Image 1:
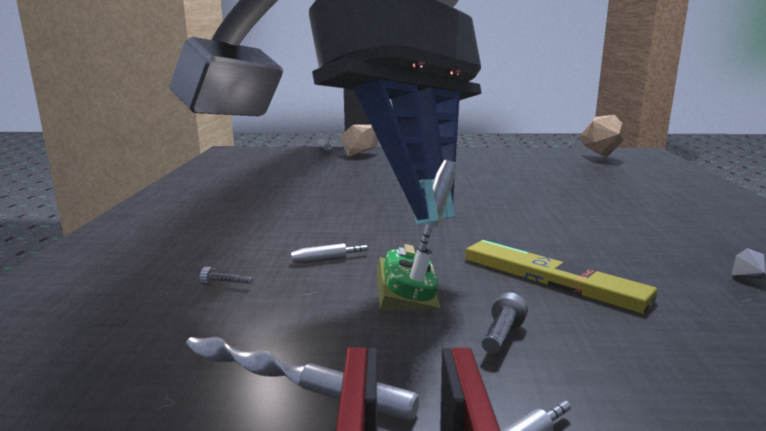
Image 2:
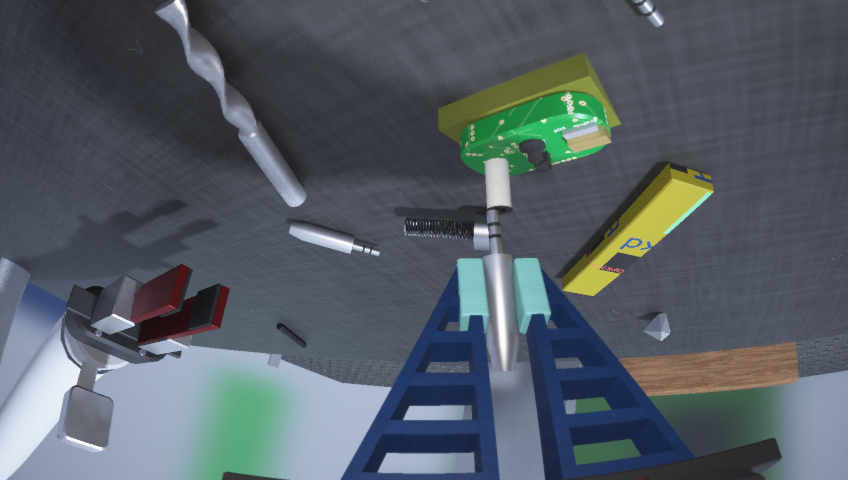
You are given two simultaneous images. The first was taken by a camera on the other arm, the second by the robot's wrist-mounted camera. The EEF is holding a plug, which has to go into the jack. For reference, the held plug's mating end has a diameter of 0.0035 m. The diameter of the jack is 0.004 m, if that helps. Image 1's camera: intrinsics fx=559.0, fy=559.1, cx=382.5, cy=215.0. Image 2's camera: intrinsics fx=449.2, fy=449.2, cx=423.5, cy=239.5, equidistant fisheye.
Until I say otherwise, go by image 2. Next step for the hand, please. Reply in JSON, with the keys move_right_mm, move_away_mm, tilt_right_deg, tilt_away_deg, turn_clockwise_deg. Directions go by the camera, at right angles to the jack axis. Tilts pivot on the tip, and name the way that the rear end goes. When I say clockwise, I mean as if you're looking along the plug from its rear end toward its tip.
{"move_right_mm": 2.0, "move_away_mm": 1.1, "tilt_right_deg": -2, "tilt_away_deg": 0, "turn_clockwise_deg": 0}
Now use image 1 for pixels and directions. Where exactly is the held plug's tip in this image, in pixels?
x=421, y=250
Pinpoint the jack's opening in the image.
x=424, y=250
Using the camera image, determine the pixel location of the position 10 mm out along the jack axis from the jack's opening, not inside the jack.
x=430, y=231
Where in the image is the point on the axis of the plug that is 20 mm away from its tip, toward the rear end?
x=433, y=212
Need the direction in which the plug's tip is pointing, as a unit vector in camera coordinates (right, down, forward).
[-0.27, 0.92, 0.26]
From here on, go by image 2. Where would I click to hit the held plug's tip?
x=492, y=210
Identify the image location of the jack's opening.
x=499, y=210
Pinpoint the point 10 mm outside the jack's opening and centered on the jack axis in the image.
x=501, y=243
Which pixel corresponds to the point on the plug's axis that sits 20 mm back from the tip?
x=498, y=278
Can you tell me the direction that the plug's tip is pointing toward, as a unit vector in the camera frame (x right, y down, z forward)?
[-0.04, -0.96, 0.28]
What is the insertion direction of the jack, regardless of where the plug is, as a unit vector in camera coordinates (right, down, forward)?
[0.00, -0.96, 0.28]
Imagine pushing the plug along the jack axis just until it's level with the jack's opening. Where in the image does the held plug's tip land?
x=492, y=209
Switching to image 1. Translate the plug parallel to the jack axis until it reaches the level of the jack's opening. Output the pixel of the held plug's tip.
x=421, y=250
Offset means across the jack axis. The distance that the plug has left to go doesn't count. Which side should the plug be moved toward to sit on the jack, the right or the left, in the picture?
right
